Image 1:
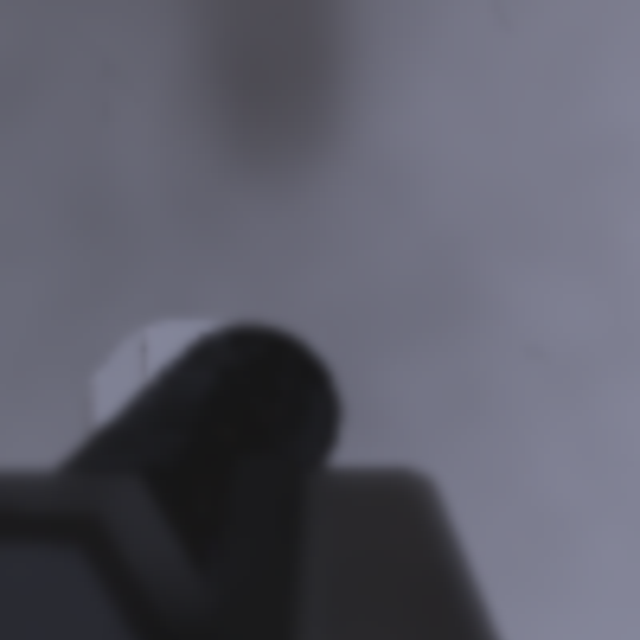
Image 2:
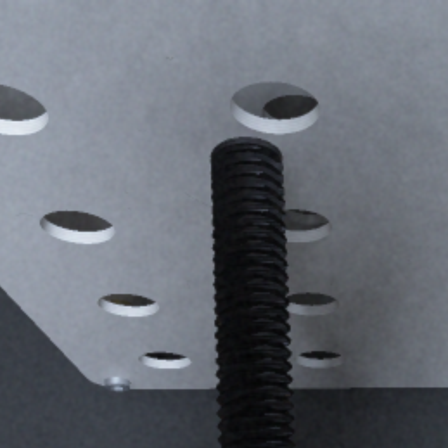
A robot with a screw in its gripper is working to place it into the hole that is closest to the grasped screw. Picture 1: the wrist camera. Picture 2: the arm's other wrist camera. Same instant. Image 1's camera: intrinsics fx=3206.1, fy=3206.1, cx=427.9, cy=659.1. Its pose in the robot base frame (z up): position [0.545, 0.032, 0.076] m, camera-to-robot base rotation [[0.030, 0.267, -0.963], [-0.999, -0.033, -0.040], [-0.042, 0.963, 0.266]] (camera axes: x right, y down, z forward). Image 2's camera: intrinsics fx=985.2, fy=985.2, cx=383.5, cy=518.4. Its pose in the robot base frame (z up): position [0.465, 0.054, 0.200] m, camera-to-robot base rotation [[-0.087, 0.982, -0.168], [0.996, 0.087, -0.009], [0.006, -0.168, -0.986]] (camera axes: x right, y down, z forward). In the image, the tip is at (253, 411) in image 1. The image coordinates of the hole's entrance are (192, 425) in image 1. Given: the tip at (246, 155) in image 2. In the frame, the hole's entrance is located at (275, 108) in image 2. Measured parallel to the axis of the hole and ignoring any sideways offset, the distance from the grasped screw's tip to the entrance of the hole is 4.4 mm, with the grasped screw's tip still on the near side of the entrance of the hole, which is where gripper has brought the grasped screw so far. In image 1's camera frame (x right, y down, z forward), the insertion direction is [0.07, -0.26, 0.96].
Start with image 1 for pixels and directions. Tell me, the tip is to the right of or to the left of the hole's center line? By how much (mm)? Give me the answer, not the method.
3.3 mm right
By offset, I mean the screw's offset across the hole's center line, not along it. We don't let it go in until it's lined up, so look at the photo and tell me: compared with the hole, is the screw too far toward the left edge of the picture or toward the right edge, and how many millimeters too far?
Toward the right edge, 3.3 mm
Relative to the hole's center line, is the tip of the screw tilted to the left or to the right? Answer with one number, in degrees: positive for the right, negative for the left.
3
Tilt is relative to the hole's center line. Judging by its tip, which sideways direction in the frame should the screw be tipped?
Left
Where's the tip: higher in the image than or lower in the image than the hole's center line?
higher
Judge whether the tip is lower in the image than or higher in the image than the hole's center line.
higher
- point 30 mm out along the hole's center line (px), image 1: (76, 590)
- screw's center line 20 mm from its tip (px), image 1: (163, 513)
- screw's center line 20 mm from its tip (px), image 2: (252, 332)
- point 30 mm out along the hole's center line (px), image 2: (272, 379)
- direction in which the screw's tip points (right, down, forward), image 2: [-0.06, -0.98, 0.17]
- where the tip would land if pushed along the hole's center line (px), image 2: (247, 118)
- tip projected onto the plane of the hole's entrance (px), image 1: (265, 392)
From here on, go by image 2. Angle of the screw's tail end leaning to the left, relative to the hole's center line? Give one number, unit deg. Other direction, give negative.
-3
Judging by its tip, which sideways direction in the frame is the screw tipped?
Left
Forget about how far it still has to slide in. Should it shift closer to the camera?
Yes
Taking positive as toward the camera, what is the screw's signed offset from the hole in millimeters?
-2.1 mm
